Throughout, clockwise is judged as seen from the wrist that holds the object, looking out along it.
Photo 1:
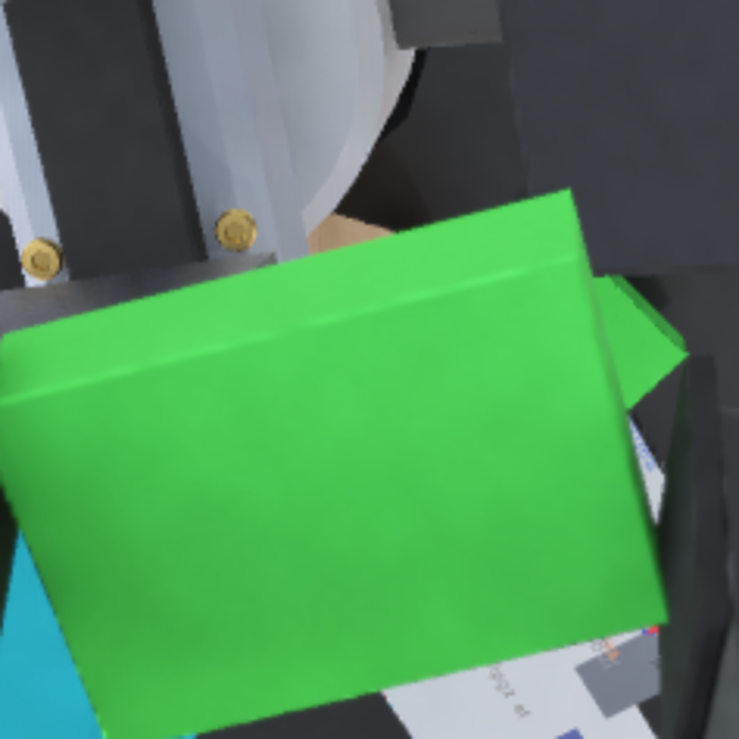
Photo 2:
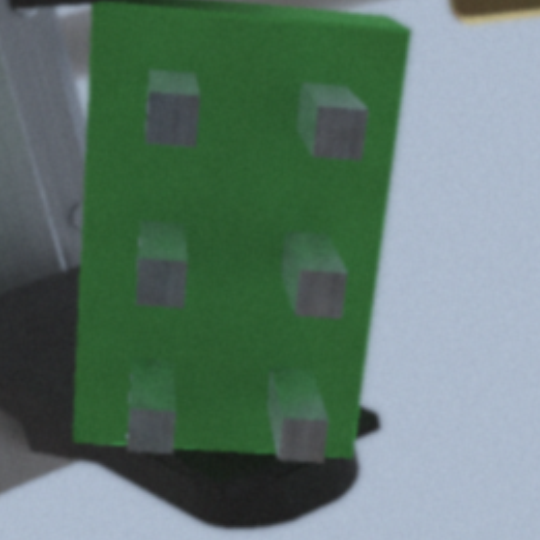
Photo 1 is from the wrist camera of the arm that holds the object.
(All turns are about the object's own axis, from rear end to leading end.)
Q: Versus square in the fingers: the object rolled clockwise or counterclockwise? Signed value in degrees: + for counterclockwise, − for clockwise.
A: 18
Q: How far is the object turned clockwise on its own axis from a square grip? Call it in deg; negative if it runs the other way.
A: -18
